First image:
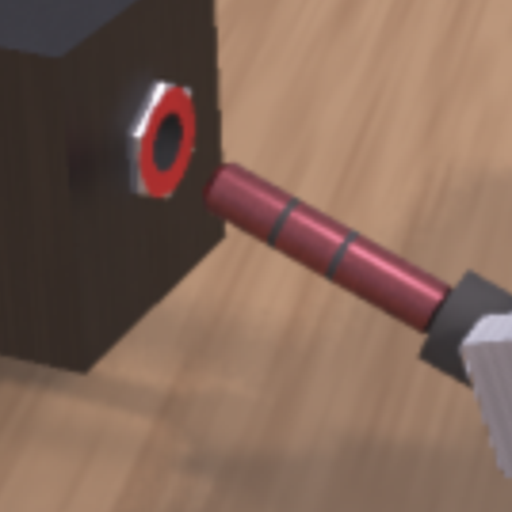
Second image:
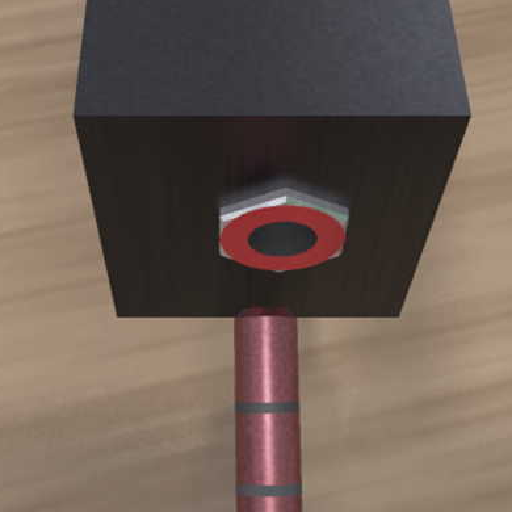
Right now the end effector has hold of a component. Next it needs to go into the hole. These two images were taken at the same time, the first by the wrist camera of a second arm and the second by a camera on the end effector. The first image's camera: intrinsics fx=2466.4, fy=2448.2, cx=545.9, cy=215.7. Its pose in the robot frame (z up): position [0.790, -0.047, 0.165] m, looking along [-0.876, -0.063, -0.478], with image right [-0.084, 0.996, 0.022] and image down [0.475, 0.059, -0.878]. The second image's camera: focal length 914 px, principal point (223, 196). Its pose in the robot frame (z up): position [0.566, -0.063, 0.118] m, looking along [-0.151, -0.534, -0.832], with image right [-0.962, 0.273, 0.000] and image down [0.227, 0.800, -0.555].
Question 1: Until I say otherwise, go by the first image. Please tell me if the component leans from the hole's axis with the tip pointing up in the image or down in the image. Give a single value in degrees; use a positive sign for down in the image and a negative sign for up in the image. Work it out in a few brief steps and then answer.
Tip at (212, 181)
30 mm back along its center line: (444, 314)
If it were straight, that would be at (461, 232)
The difference has a component of 85.3 px down in the image
At about 9.12 px/mm, that's 85.3 / 9.12 = 9.4 mm
Its rear end leans asin(9.4 / 30) = 18° that way, so its tip points up in the image
Answer: -18
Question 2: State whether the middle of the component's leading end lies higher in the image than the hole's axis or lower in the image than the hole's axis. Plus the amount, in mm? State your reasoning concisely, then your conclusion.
Tip at (212, 181), hole at (167, 142)
Gap along the axis ≈ 6.4 mm
Pushed straight in, it lands at (161, 171)
Its miss has a component of 30.0 px down in the image
Scale that way ≈ 8.85 px/mm
Offset = 30.0 / 8.85 = 3.4 mm
Answer: Lower, 3.4 mm
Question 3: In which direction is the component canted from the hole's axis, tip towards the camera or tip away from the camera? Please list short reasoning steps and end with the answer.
If it were straight, the component would be seen about 65° from end-on
It's seen about 77° from end-on
Its rear end leans 77 - 65 = 12° away from the camera, so its tip points towards the camera
Answer: Towards
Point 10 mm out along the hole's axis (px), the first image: (247, 158)
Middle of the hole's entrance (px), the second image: (282, 239)
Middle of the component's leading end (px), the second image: (265, 309)
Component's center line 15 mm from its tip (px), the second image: (268, 465)
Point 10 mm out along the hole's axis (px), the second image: (286, 329)
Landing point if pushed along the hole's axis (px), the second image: (263, 253)
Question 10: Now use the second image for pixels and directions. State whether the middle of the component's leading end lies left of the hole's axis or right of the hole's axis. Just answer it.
Left
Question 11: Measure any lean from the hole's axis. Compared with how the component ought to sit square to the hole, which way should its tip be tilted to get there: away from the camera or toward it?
Away from the camera
